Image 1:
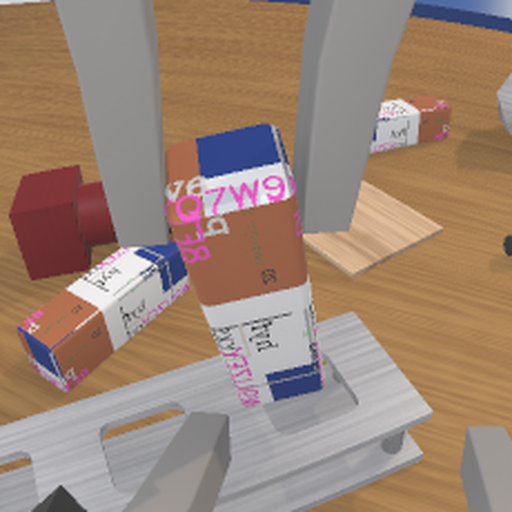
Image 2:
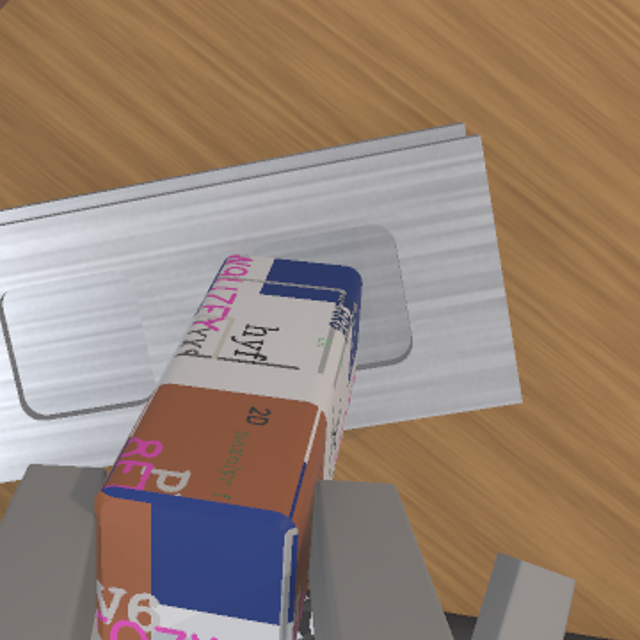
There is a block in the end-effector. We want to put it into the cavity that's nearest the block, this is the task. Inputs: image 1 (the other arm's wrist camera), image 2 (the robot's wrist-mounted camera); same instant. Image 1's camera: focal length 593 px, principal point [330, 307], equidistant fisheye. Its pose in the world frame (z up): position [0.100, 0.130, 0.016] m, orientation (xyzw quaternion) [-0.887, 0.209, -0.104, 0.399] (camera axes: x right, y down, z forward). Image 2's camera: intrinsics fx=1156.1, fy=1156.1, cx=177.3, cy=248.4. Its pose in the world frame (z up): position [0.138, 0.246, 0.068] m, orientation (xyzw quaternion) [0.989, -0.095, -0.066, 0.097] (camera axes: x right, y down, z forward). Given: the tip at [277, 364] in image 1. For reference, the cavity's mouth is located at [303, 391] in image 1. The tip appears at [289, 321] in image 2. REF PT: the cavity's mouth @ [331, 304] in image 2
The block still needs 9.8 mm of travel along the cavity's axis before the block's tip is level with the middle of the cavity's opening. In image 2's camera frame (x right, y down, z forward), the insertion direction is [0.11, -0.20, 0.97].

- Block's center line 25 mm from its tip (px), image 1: [256, 289]
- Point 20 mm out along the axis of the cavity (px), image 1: [301, 324]
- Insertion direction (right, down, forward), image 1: [-0.02, 0.75, 0.66]
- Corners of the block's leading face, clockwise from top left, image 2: [229, 257], [357, 270], [348, 384], [226, 368]
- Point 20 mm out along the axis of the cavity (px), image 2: [334, 347]
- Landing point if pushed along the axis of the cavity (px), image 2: [290, 301]
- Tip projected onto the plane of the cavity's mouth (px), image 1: [279, 395]

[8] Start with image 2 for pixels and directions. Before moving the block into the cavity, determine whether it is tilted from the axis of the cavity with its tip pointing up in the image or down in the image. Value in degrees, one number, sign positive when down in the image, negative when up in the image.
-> -11

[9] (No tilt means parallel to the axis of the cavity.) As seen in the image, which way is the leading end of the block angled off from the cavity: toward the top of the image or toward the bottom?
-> top

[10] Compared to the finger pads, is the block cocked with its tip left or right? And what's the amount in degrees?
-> 11° right

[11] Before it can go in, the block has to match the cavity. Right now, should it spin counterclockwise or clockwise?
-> counterclockwise

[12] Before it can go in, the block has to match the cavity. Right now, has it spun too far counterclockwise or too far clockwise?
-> clockwise

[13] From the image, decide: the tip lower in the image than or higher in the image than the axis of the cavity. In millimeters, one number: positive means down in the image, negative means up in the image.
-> 0

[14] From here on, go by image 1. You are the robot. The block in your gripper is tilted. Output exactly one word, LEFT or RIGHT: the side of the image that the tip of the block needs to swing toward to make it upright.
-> LEFT

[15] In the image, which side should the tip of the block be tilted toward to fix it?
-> Left

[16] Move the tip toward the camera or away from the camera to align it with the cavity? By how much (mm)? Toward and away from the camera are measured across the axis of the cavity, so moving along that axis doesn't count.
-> 1 mm away
